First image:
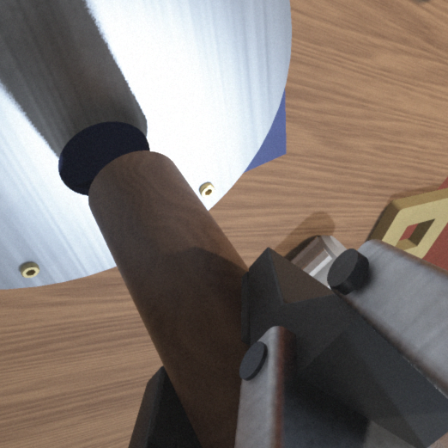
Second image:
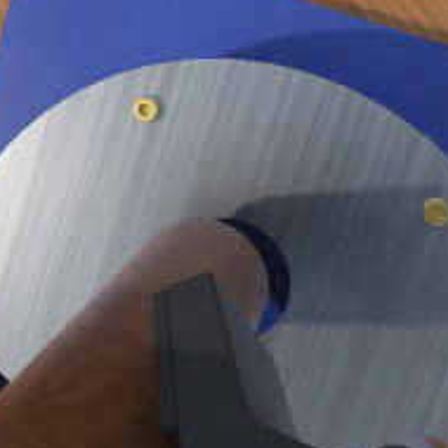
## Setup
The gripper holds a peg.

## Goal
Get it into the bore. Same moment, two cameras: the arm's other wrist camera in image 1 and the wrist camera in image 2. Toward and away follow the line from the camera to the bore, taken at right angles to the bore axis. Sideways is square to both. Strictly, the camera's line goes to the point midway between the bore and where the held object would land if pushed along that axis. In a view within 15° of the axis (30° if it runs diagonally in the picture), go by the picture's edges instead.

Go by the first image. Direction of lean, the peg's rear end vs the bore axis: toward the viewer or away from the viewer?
Toward
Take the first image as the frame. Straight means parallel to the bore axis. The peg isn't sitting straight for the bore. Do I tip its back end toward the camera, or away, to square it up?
Away
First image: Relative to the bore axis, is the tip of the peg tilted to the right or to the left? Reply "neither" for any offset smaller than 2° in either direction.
neither
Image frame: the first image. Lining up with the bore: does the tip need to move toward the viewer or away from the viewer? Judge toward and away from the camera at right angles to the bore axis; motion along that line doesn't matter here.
Toward
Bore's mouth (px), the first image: (106, 160)
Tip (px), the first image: (135, 190)
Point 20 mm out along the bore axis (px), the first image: (134, 216)
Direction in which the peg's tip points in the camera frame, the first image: [-0.48, -0.63, 0.61]
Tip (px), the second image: (202, 282)
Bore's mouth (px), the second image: (226, 280)
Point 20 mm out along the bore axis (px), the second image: (206, 315)
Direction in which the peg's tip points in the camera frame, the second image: [0.32, -0.08, 0.95]
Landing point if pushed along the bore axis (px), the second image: (213, 264)
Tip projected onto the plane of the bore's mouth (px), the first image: (120, 161)
